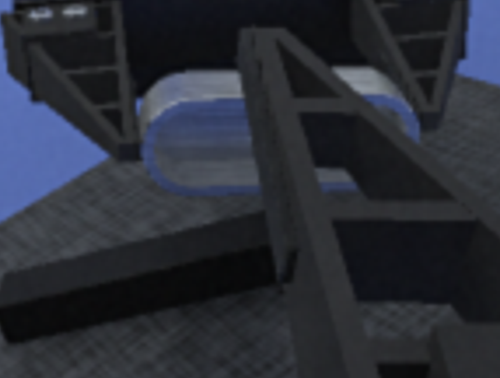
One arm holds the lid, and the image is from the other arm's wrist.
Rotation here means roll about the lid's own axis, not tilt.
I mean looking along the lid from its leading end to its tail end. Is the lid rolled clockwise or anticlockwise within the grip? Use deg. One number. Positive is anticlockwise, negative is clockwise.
-5
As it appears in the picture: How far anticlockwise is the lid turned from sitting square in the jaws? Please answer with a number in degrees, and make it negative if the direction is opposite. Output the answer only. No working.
-5
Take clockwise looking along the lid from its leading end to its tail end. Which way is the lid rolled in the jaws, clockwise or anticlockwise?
clockwise
